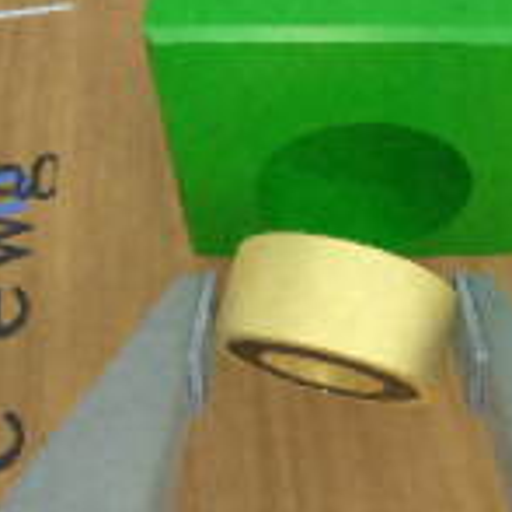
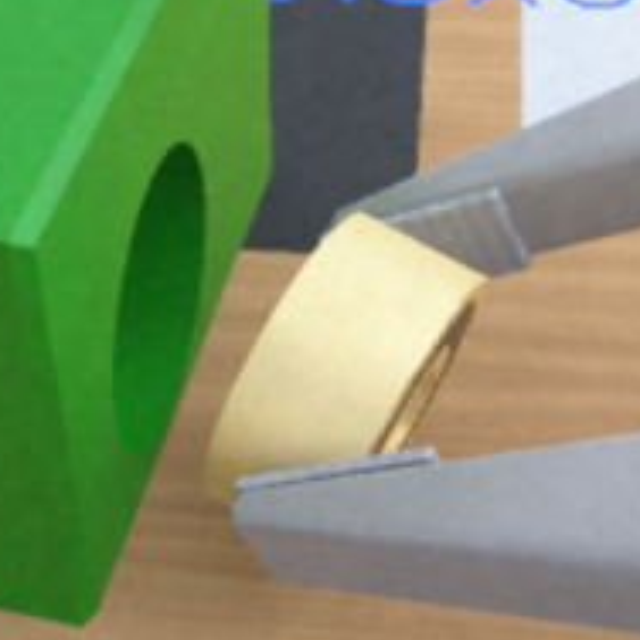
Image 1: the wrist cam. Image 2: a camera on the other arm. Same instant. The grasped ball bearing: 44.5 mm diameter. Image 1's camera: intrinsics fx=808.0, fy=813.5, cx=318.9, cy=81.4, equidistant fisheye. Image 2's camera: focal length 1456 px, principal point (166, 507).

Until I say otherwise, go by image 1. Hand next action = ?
Swing the grasped ball bearing's back end 15 degrees right and 11 degrees toward the camera, pivoting on its leading end. Move the grasped ball bearing 4 mm right and 3 mm toward the camera. Then guide it straight in.
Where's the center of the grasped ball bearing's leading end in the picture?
(347, 281)
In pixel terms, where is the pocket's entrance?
(364, 193)
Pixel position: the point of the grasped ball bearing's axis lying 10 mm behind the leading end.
(334, 328)
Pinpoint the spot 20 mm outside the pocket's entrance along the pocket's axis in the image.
(367, 277)
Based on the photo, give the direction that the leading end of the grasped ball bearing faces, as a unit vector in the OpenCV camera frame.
[0.26, -0.83, 0.50]
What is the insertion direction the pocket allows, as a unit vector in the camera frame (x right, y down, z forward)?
[0.00, -0.73, 0.69]
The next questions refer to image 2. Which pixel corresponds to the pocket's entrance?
(162, 301)
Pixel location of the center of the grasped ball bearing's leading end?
(286, 356)
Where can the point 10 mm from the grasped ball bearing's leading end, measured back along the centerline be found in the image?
(348, 390)
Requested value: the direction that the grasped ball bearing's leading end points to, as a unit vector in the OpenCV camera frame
[-0.84, -0.50, 0.20]
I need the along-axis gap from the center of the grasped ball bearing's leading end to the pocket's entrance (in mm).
19
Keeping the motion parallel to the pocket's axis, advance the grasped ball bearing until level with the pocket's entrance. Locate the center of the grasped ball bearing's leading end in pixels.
(156, 333)
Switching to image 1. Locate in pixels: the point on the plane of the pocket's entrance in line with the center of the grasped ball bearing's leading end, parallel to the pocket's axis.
(345, 201)
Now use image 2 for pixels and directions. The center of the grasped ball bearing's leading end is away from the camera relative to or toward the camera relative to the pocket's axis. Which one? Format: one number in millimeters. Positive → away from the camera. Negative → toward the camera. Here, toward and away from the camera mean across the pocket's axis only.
-1
